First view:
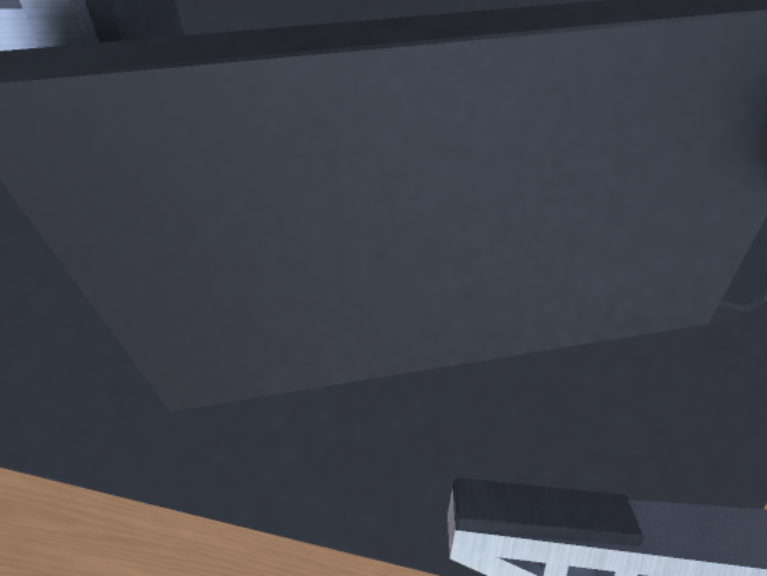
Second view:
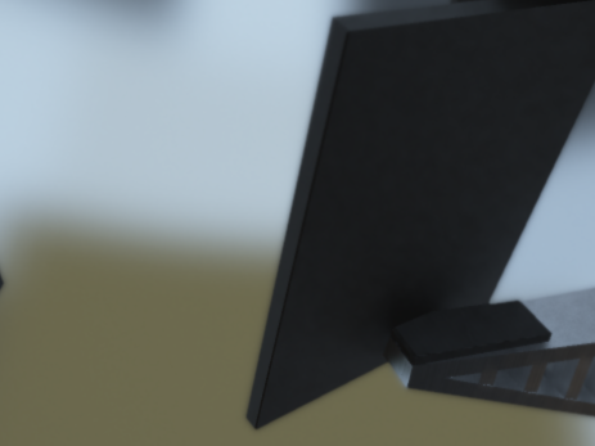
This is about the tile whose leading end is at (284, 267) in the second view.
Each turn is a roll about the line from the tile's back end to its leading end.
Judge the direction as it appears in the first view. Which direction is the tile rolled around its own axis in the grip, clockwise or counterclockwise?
counterclockwise
